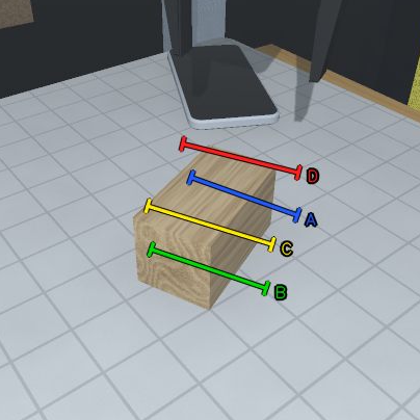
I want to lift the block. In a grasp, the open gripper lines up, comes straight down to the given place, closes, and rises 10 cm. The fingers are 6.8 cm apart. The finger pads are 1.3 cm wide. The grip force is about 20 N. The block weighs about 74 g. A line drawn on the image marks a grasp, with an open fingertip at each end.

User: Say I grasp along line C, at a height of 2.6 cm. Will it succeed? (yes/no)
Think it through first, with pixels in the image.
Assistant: Open fingertips: (147, 206) and (272, 244)
Way in: clear.
The fingers overlap it by 1.5 cm from their tips.
Width at the pads: 4.0 cm
Once gripped, the pads press on it head-on.
Weight: about 74 g
Center of mass: (208, 221), 0.9 cm horizontally from the middle of where it's gripped
The pads can hold that.
Answer: yes
